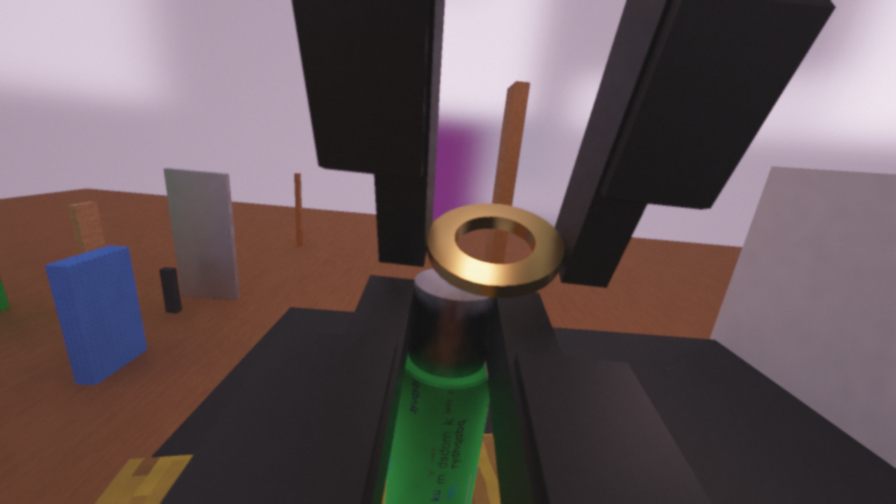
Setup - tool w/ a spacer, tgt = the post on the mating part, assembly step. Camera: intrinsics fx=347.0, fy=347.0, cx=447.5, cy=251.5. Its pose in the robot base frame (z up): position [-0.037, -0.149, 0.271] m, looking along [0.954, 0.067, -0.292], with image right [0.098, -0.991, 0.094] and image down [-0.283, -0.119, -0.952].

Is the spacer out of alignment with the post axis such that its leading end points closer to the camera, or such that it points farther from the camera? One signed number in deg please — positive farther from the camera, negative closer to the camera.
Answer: +22
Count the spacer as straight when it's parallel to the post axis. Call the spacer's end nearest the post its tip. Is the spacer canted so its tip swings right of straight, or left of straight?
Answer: Right
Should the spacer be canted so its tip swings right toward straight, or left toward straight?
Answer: Left
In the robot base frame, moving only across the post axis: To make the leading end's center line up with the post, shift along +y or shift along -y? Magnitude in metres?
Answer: +y, 0.009 m
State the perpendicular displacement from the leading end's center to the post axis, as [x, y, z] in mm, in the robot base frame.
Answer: [-9.8, 8.8, 0.2]
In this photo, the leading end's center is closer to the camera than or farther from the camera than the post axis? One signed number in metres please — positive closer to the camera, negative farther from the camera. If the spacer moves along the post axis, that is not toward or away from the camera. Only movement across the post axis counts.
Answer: -0.010
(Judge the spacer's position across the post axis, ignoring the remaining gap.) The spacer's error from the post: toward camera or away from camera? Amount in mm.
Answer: Away from camera, 10 mm.
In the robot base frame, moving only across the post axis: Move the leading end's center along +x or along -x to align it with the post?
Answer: -x
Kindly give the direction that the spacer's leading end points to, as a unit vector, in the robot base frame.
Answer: [0.37, -0.04, -0.93]
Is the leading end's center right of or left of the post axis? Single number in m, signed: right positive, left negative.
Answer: +0.009
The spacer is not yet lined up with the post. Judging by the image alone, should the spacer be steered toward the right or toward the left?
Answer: Toward the left
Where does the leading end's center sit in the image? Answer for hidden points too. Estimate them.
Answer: x=493, y=251
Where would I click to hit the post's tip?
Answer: x=456, y=282
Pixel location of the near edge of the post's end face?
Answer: x=451, y=299
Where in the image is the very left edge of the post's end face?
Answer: x=415, y=276
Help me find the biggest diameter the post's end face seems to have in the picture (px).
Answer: 83 px
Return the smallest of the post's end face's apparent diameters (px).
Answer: 31 px
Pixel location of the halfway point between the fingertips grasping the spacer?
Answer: x=491, y=254
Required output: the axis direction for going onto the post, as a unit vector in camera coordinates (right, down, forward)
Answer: [-0.11, 0.95, 0.29]
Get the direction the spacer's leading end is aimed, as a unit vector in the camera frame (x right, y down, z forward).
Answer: [-0.01, 0.78, 0.62]
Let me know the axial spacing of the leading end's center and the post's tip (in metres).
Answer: 0.007 m
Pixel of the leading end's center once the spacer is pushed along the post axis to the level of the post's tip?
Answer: x=489, y=274
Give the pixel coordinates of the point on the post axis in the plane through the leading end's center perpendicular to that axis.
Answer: x=459, y=257
